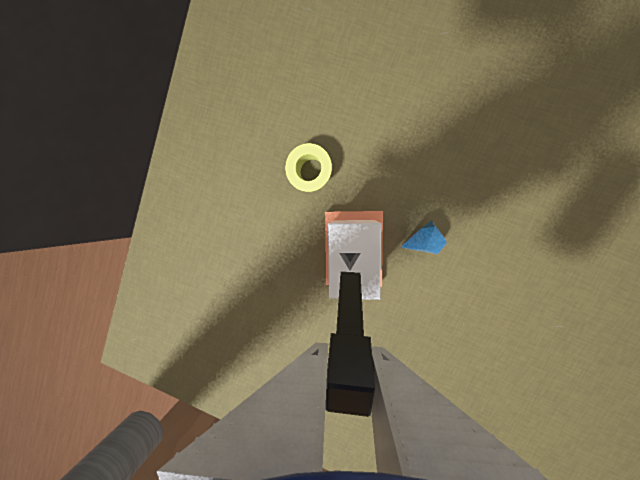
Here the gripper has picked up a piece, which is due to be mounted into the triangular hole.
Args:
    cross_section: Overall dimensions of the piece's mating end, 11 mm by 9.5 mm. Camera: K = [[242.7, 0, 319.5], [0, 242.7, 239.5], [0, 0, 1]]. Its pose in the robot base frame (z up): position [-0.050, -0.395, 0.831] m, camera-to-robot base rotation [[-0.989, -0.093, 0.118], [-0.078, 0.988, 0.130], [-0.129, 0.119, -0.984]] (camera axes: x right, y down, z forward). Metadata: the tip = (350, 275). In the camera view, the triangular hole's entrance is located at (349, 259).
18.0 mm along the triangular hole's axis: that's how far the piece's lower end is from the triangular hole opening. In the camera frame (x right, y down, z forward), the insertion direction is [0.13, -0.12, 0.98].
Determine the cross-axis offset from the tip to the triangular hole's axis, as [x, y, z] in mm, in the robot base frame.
[0.9, -5.9, 0.0]
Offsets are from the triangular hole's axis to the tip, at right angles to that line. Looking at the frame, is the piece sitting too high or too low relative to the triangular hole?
Too low
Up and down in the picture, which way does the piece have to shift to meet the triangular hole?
Up
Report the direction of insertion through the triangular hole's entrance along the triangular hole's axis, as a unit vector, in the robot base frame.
[0.00, 0.00, -1.00]
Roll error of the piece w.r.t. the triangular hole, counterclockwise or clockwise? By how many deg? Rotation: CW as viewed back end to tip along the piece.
Clockwise, 3°
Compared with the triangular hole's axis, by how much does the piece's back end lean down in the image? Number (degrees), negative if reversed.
20
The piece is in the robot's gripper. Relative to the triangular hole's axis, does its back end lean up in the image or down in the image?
Down
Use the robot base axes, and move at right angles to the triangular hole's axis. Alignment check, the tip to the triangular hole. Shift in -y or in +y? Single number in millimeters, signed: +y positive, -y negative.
-6
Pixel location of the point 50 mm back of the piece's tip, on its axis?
(349, 352)
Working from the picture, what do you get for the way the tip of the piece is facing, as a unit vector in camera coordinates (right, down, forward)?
[0.12, -0.45, 0.88]
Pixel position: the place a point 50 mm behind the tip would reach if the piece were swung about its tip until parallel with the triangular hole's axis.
(349, 312)
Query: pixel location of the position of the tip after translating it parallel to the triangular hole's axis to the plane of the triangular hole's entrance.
(350, 268)
